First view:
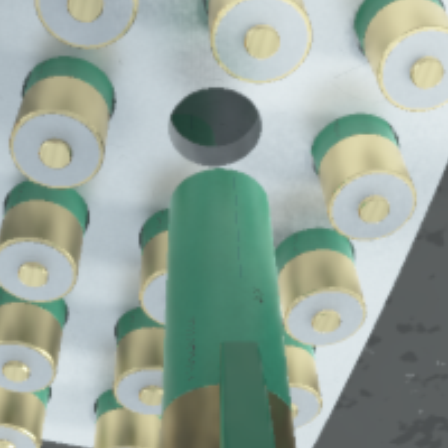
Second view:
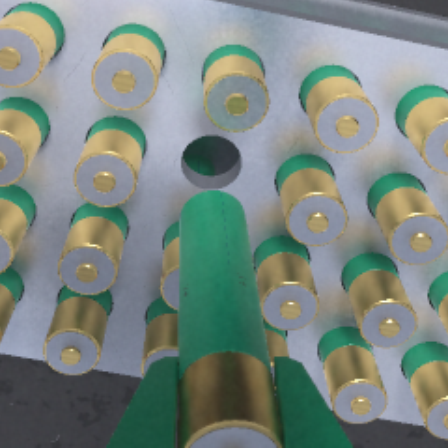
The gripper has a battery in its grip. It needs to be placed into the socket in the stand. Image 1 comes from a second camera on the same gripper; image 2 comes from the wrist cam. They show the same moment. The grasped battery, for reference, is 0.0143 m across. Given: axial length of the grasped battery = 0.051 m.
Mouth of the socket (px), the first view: [215, 128]
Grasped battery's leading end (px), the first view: [219, 205]
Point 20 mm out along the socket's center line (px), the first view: [220, 198]
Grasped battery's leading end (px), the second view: [212, 217]
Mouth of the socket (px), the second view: [211, 162]
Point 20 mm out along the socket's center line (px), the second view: [212, 211]
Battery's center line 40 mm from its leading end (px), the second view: [226, 392]
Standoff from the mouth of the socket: 21.9 mm
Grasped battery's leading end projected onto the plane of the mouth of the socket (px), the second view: [211, 163]
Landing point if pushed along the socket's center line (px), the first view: [213, 128]
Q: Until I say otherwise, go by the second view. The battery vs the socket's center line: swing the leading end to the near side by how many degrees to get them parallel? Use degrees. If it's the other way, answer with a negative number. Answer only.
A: -1.0
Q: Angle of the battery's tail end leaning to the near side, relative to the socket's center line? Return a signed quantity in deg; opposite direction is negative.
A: -1.0
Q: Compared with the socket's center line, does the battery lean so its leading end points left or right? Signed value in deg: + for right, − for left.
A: -2.2
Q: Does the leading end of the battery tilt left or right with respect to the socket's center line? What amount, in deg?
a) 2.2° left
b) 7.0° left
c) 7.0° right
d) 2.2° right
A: a
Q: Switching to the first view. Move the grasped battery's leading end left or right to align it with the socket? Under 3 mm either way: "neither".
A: neither
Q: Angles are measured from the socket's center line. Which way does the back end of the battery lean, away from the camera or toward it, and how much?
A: Away from the camera, 2.2 degrees.
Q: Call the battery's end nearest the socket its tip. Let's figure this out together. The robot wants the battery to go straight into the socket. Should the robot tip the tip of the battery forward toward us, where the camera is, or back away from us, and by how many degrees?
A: Back away from us, 2.2 degrees.
